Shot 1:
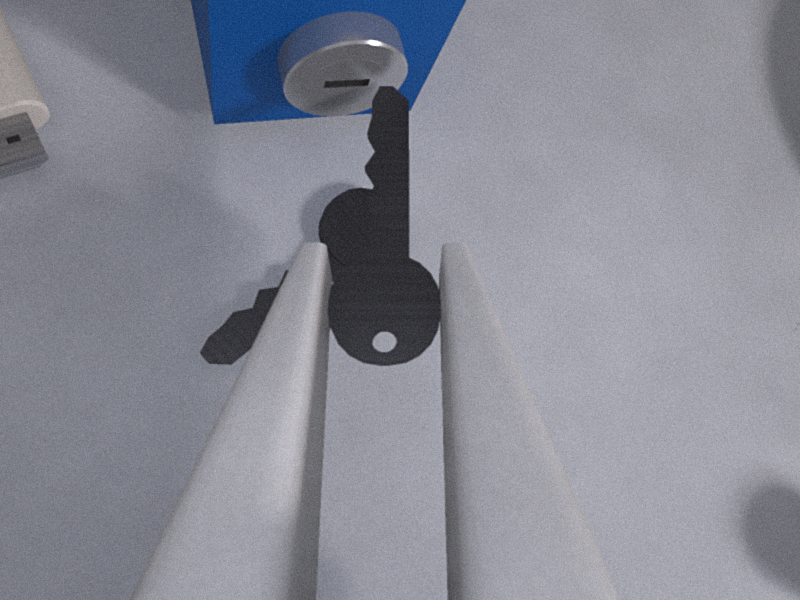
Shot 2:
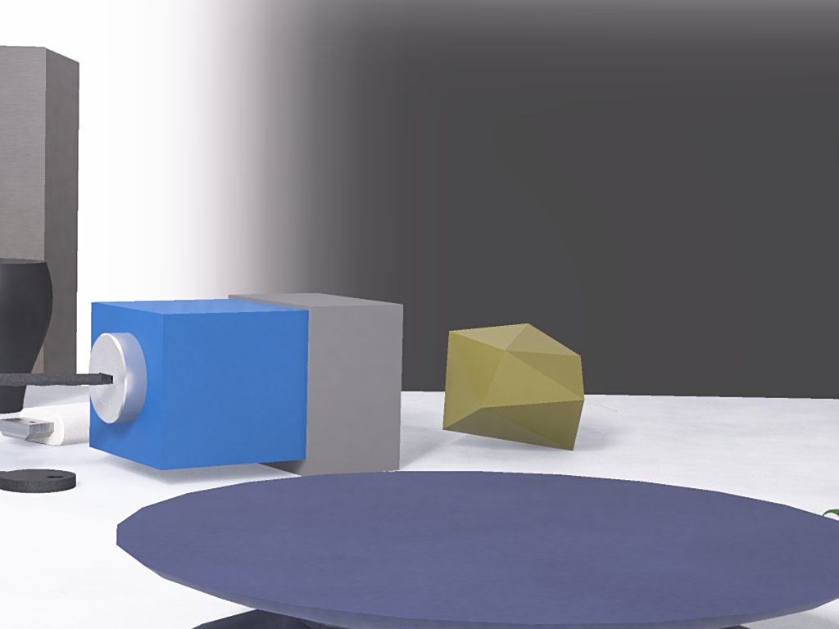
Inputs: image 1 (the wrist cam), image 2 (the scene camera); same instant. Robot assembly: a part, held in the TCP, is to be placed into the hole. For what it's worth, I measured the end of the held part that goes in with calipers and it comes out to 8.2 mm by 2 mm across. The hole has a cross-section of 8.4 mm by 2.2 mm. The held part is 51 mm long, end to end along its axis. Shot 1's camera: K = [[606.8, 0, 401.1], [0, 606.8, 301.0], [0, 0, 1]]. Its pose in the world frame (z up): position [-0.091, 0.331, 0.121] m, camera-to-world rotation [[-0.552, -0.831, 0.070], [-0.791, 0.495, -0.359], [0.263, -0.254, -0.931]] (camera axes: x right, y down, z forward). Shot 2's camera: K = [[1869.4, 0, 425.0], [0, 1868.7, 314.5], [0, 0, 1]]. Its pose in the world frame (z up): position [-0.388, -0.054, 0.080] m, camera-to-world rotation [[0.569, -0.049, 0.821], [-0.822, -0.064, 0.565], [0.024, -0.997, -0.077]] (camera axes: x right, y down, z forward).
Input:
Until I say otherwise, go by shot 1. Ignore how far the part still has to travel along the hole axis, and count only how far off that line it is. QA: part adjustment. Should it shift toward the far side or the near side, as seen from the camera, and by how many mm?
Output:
Near side, 2.0 mm

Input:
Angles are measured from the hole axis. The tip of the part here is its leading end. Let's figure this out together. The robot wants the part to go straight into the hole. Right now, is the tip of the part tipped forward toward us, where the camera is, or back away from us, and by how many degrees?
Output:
Back away from us, 5.5 degrees.

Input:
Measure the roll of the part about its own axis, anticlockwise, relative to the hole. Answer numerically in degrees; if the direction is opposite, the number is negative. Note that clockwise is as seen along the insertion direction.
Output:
15.2

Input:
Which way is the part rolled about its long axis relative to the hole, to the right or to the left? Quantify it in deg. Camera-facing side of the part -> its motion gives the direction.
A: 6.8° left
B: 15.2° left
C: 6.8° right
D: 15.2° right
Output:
B
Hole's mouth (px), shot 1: [346, 83]
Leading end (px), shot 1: [386, 89]
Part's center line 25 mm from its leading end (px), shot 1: [385, 215]
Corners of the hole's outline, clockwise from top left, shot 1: [325, 80], [370, 78], [367, 85], [323, 88]
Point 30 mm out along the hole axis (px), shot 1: [383, 237]
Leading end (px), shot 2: [110, 379]
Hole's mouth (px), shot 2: [106, 378]
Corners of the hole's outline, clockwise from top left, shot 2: [99, 372], [113, 375], [113, 384], [99, 380]
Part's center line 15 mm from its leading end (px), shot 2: [50, 379]
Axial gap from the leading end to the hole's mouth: 0.0020 m
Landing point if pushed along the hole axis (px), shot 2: [117, 379]
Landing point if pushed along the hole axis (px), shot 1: [384, 79]

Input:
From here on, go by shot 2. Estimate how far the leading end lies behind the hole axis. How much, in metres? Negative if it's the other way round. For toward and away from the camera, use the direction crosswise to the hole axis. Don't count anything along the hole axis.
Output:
-0.0070

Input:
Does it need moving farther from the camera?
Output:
Yes.
